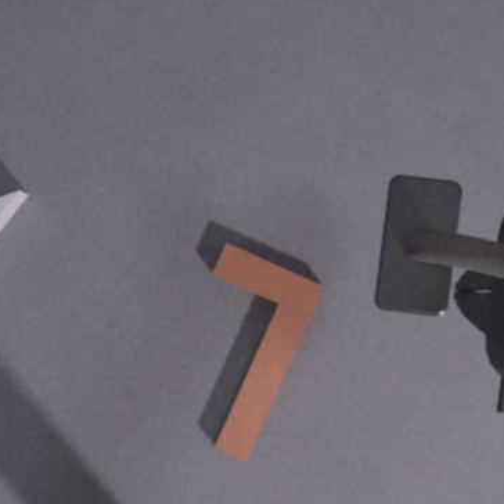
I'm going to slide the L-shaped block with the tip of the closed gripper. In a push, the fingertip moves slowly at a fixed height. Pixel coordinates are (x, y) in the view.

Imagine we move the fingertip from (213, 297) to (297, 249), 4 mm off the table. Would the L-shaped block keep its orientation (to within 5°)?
No
